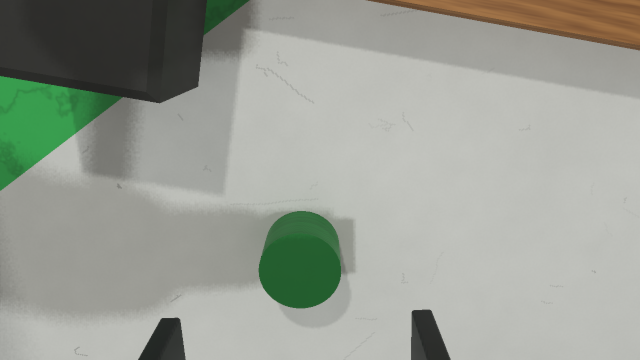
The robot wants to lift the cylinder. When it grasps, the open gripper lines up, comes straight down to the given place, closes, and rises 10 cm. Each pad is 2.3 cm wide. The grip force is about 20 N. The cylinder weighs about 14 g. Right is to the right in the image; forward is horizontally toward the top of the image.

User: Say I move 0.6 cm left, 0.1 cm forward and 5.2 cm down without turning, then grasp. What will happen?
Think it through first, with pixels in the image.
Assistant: Open fingertips: (207, 263) and (371, 257)
Their height above the table: 1.4 cm
Way in: clear.
The fingers overlap it by 0.9 cm from their tips.
Width at the pads: 2.8 cm
Once gripped, the pads press on it head-on.
Weight: about 14 g
Center of mass: (301, 257), 0.0 cm horizontally from the middle of where it's gripped
The pads can hold that.
Answer: It's held firmly, and lifts cleanly.

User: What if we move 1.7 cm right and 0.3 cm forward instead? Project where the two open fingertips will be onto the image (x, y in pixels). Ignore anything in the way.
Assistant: (247, 343) and (473, 336)

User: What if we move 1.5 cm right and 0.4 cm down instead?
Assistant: (242, 343) and (461, 336)

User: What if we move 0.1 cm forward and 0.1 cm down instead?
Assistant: (187, 346) and (409, 339)

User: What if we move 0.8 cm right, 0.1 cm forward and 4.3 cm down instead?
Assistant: (238, 276) and (411, 270)

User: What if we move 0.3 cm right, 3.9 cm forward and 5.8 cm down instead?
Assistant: (228, 163) and (397, 157)
